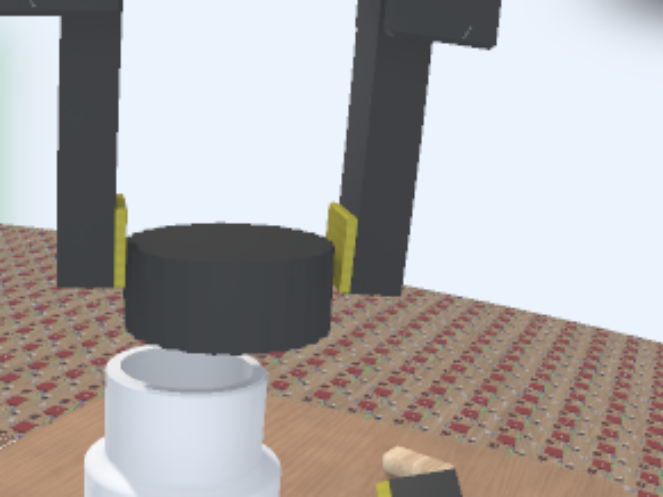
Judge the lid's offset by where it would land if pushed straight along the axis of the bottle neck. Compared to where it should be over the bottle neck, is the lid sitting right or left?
right

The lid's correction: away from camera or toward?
Away from the camera.

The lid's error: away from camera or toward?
Toward the camera.

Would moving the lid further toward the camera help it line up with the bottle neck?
No

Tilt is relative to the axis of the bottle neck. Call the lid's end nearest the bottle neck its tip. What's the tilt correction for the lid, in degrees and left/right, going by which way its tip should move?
2° left

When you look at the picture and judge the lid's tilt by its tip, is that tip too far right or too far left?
The tip is too far right.

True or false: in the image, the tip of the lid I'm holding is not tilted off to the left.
True
